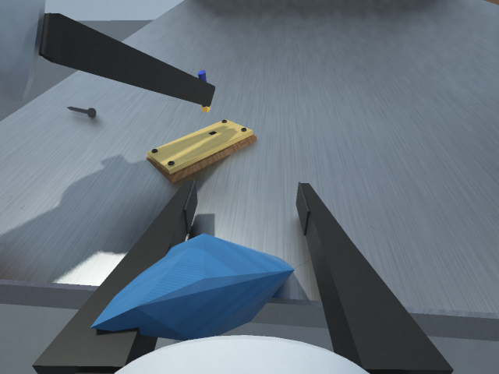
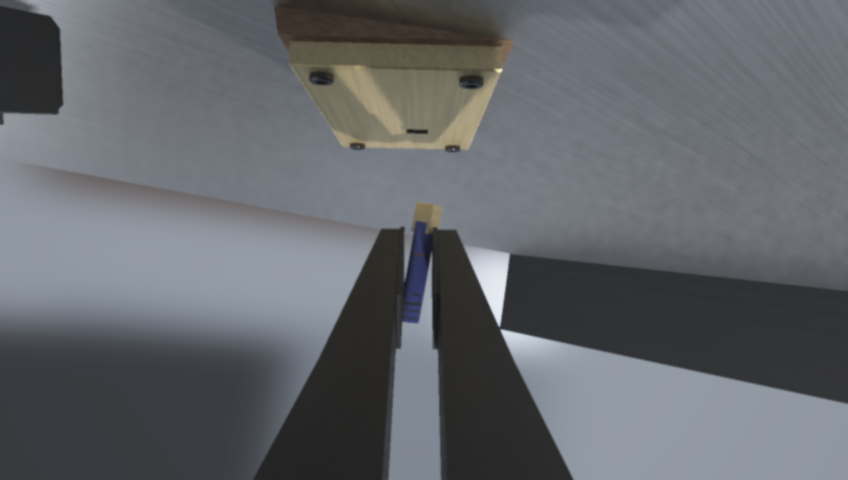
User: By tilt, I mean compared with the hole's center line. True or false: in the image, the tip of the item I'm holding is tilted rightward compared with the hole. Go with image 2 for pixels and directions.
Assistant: True
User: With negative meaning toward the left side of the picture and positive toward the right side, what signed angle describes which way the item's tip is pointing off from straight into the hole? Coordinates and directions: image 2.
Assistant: +9°
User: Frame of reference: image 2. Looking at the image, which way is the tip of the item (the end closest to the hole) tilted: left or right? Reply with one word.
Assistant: right
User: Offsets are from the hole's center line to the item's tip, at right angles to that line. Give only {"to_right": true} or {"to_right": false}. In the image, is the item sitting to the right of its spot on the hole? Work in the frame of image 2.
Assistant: {"to_right": true}
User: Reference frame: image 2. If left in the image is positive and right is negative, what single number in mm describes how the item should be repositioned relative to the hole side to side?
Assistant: +4 mm
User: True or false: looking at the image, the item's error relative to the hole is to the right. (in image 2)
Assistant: True
